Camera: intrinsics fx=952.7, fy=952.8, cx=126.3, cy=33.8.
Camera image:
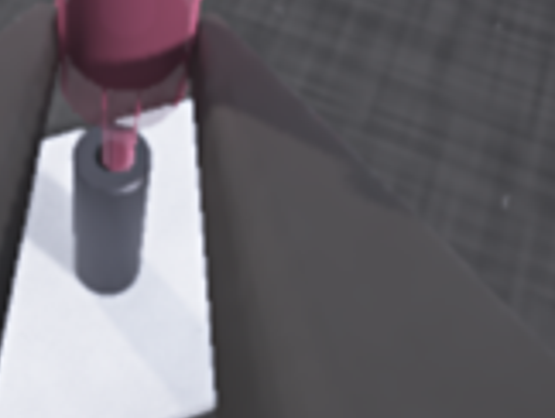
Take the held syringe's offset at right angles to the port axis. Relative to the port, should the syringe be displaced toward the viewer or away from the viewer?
Away from the viewer
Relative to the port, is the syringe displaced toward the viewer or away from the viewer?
Toward the viewer
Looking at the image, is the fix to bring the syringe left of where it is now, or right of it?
The fix is to bring it left.
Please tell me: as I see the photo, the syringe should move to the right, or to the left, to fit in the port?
To the left
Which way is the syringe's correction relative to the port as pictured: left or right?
Left
